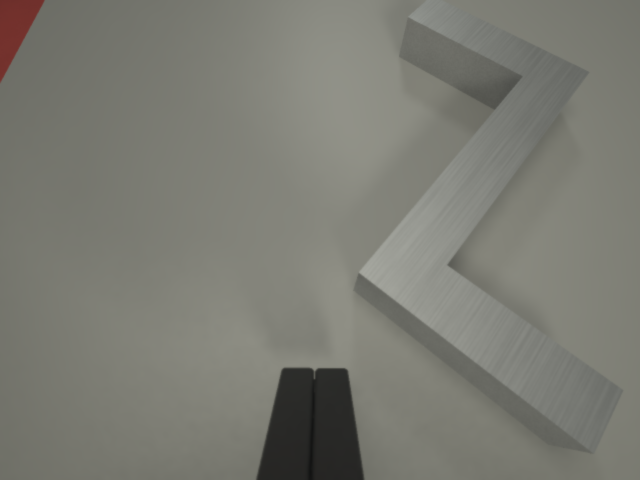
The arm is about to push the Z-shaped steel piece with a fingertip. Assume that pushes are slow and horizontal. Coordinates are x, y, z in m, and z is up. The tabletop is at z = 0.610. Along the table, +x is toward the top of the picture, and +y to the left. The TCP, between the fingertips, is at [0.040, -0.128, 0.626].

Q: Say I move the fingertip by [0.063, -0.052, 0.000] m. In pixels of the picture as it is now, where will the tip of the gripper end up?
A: [433, 227]

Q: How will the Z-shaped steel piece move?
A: It slides along with almost no turn.

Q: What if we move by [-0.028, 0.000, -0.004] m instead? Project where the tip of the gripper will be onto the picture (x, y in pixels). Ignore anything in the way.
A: [314, 468]

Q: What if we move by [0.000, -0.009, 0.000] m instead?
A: [337, 382]

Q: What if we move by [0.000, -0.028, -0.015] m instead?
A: [384, 383]
